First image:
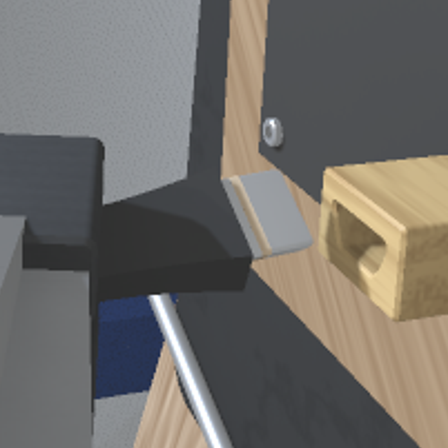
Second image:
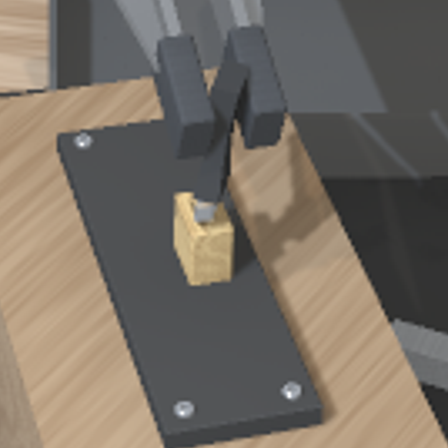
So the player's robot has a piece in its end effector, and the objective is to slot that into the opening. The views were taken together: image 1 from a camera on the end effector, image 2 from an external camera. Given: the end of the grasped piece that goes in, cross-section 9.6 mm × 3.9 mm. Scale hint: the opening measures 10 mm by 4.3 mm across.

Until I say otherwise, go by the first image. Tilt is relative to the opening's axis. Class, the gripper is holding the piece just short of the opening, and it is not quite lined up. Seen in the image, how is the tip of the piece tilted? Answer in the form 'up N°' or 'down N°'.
up 4°

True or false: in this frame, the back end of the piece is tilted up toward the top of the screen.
False

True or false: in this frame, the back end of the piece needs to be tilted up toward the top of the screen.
True

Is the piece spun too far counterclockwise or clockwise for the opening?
Clockwise

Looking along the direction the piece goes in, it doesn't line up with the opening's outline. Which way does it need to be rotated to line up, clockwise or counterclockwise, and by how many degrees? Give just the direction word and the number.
counterclockwise 29

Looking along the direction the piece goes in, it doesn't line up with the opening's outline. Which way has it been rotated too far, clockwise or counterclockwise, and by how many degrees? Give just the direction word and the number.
clockwise 29

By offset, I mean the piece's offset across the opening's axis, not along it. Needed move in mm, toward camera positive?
4.1 mm

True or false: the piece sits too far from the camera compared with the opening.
True

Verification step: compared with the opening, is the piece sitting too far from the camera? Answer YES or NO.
YES

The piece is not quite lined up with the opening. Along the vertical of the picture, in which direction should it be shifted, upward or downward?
Downward

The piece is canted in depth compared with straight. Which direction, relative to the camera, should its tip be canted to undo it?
Away from the camera

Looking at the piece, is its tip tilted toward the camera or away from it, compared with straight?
toward
